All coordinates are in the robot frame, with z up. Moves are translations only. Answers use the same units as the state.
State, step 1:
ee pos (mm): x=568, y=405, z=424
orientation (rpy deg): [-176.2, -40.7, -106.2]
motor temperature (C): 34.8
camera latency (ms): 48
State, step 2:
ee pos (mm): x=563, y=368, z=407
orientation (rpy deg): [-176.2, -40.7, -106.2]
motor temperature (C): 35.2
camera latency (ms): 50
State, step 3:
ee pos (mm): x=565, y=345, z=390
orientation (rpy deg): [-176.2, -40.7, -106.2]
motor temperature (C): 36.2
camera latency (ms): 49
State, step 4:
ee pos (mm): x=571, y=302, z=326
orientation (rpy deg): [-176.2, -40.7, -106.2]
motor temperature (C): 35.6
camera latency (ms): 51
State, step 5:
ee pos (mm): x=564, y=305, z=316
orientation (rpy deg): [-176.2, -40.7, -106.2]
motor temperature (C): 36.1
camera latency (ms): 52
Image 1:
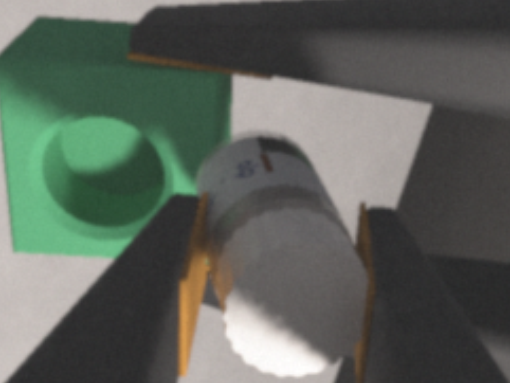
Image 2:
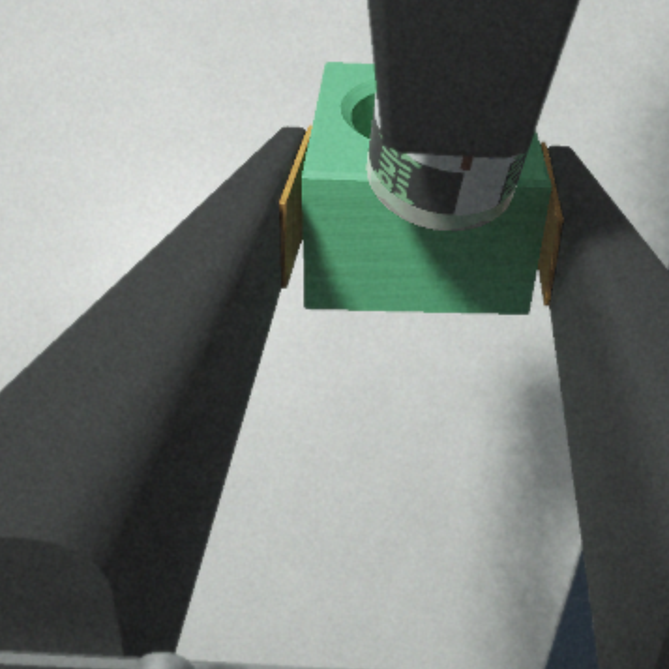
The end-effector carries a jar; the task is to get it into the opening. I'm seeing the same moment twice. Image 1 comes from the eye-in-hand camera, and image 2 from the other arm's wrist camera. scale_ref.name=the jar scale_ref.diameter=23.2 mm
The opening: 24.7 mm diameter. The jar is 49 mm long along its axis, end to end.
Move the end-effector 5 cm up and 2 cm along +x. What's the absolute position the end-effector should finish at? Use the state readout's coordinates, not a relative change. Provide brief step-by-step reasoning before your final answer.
Now at x=564, y=305, z=316
Move by x=20, y=0, z=50
x: 564 + 20 = 584
y: 305 + 0 = 305
z: 316 + 50 = 366
So: x=584, y=305, z=366
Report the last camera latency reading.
52 ms
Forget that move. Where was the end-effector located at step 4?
x=571, y=302, z=326
